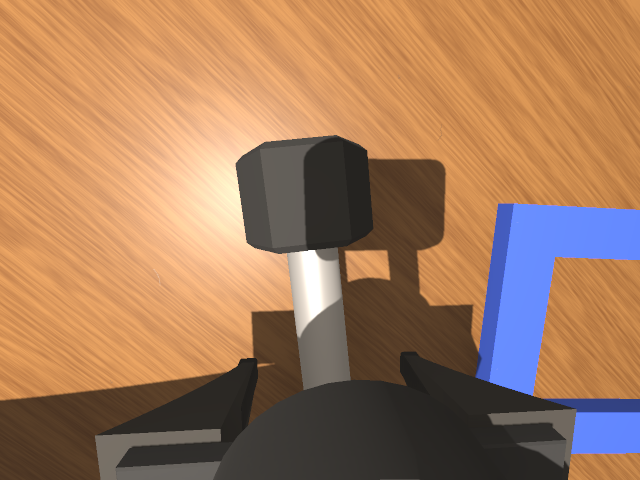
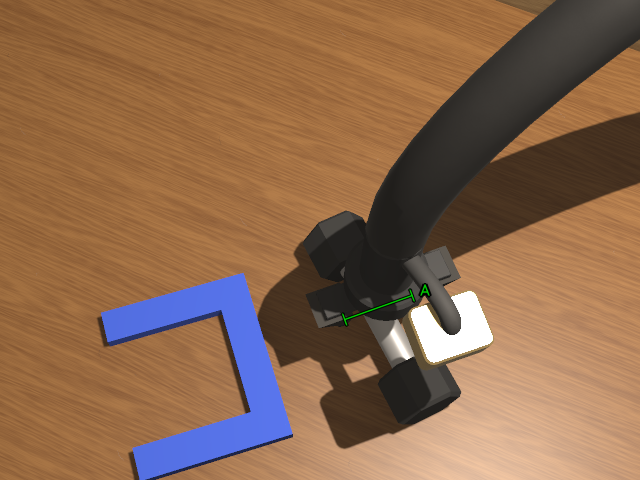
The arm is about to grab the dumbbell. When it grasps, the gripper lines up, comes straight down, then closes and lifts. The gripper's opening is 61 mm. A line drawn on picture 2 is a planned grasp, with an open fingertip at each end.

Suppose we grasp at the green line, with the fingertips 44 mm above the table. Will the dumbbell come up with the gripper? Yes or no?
No
